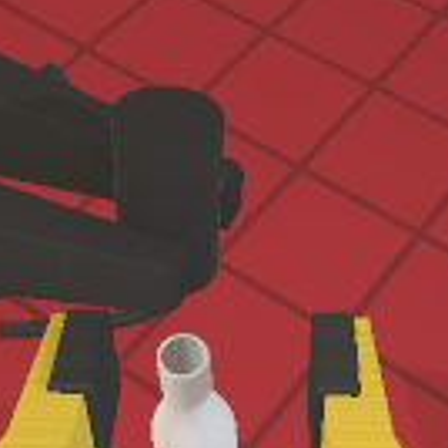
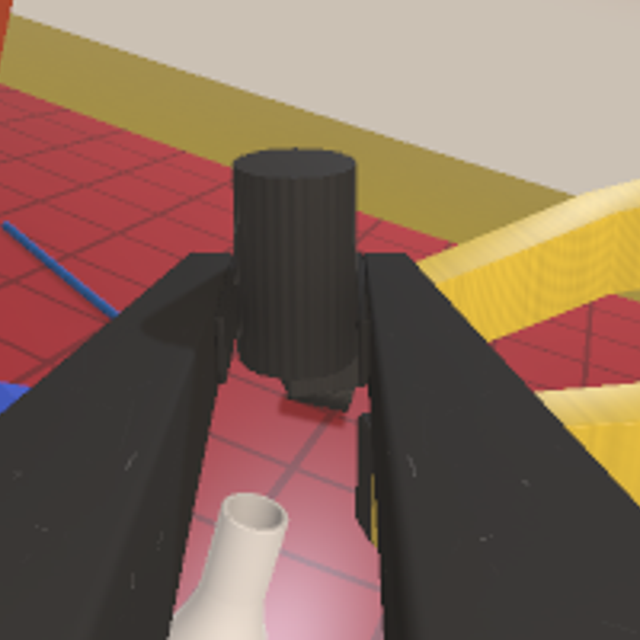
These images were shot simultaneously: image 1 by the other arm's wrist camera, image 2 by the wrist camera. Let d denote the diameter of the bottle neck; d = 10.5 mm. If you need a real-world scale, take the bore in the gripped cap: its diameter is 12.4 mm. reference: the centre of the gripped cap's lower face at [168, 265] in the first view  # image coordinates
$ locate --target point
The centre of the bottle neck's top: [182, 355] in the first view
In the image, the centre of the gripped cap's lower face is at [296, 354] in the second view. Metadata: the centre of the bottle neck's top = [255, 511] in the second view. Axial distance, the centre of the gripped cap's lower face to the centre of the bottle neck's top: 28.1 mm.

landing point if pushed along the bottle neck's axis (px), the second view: [250, 512]
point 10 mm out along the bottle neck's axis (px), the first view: [178, 328]
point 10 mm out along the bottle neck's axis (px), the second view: [271, 458]
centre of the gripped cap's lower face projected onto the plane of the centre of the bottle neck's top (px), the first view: [181, 352]
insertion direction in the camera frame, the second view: [-0.26, 0.96, 0.13]
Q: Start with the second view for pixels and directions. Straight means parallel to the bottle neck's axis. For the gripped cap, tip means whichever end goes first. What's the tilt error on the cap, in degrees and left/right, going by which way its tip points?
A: 15° right
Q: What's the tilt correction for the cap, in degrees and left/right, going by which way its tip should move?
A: 15° left
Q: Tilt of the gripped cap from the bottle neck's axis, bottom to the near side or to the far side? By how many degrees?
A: far side, 2°
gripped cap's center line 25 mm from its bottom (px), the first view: [168, 132]
